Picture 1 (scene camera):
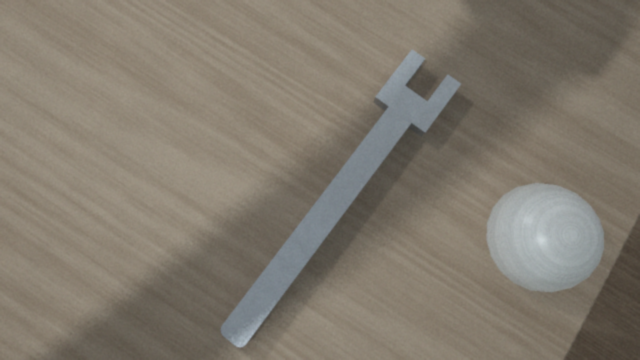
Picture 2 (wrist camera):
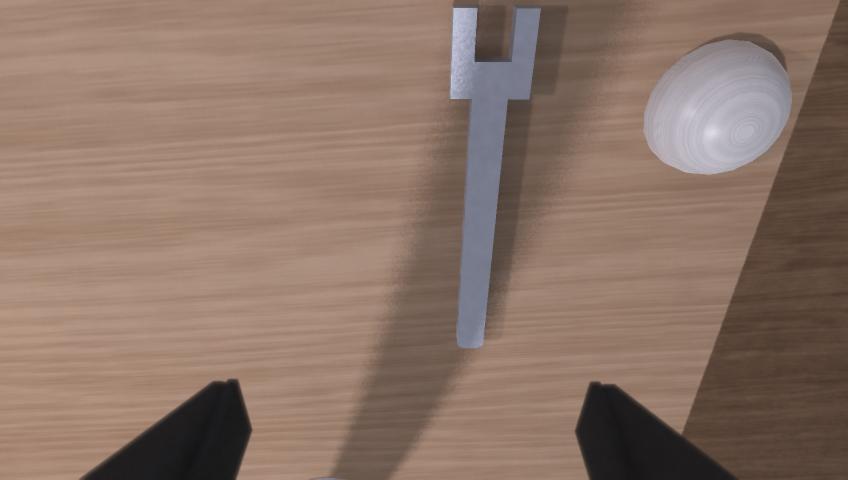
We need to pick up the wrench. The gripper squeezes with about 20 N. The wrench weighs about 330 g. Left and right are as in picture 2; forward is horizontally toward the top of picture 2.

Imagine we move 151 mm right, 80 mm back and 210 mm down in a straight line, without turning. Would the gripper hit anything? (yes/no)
yes
